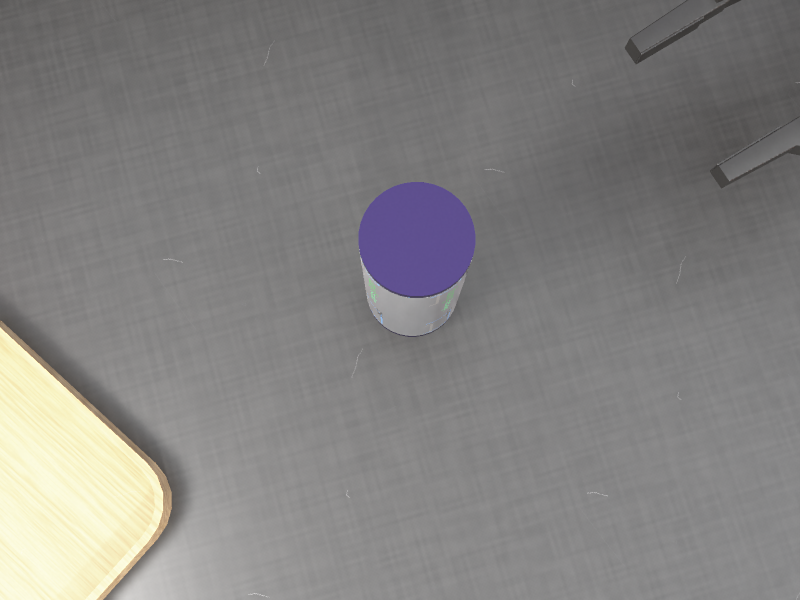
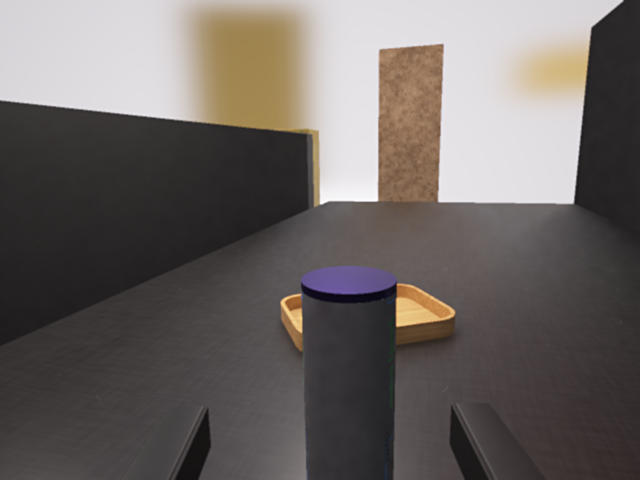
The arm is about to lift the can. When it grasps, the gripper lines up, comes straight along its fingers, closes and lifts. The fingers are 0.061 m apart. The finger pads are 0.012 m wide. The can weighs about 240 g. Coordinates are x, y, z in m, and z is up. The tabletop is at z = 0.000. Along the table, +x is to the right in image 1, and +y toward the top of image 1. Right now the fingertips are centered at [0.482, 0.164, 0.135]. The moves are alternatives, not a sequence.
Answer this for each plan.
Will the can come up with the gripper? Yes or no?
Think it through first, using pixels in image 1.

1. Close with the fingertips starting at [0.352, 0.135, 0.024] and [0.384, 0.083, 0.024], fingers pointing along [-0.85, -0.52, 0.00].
Open fingertips: [393, 231] and [450, 322]
Their height above the table: 0.024 m
Way in: clear.
The fingers overlap it by 0.020 m from their tips.
Width at the pads: 0.050 m
Once gripped, the pads press on it about 15° from head-on.
Weight: about 240 g
Center of mass: [414, 268]
The pads can hold that.
Answer: Yes

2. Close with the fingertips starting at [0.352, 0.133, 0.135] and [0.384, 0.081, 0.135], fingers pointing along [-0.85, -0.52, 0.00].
Open fingertips: [392, 176] and [463, 289]
Their height above the table: 0.135 m
Way in: clear.
The fingers overlap it by 0.021 m from their tips.
Width at the pads: 0.051 m
Once gripped, the pads press on it about 15° from head-on.
Weight: about 240 g
Center of mass: [414, 268]
The pads can hold that.
Answer: Yes

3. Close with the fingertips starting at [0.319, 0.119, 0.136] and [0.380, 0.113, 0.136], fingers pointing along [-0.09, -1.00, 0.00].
Open fingertips: [320, 207] and [455, 219]
Their height above the table: 0.136 m
Way in: a finger hits the can at [457, 198].
Answer: No
